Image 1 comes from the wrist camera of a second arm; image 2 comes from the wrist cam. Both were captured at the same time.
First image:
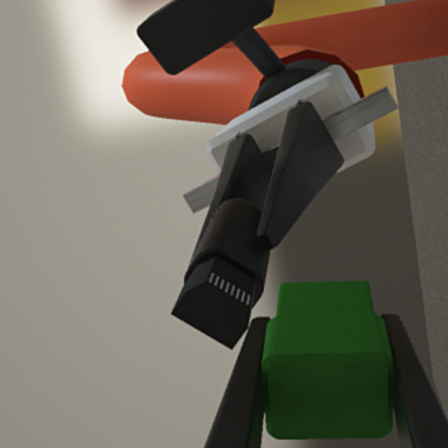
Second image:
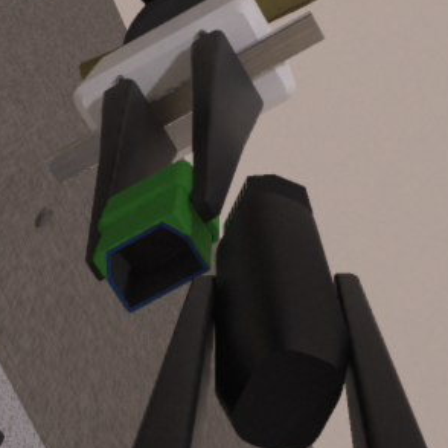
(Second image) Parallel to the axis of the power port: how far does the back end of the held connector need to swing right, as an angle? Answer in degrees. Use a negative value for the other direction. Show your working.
Tip at [261, 210]
30 mm back along its center line: [275, 310]
If it were straight, that would be at [271, 305]
The difference has a component of 3.8 px right
At about 6.55 px/mm, that's 3.8 / 6.55 = 0.6 mm
Its back end leans asin(0.6 / 30) = 1° that way, so its tip points left
Final answer: -1
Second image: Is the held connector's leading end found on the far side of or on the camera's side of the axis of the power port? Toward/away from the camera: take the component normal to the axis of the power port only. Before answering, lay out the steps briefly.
The second image: tip at [261, 210], power port at [151, 264]
The first image: tip at [214, 314], power port at [325, 310]
Let g be the gap along the axis, d the offset away from the second image's camera, and s the offset to the right in the second image
s ≈ 21.1 mm
In the second image it looks -13.0 mm out along the axis: 0.53 g + 0.84 d - 0.12 s = -13.0
In the first image it looks -0.3 mm out along the axis: 0.6 g - 0.67 d - 0.44 s = -0.3
Solving: g = 0.6 mm, d = -12.9 mm
Final answer: camera's side
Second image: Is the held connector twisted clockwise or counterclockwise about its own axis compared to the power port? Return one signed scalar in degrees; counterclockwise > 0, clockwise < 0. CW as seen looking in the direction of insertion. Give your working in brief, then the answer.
Across its tip, its midline runs from [235, 200] to [287, 221]
Matched to the power port, that would run from [247, 187] to [275, 233]
So it's rolled about 36° counterclockwise
Final answer: 36
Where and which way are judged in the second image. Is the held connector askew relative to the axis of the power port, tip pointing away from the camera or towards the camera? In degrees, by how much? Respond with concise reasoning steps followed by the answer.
If it were straight, the held connector would be seen about 27° from end-on
It's seen about 29° from end-on
Its back end leans 29 - 27 = 2° away from the camera, so its tip points towards the camera
Final answer: towards, 2°
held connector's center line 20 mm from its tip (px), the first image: [229, 265]
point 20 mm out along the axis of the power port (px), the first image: [323, 259]
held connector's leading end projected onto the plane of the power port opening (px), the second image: [261, 209]
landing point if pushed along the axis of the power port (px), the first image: [214, 316]
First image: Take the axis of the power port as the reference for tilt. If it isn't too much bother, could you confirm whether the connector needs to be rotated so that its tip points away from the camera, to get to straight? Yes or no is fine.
Yes
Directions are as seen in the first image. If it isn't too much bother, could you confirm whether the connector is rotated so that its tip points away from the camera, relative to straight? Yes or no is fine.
No
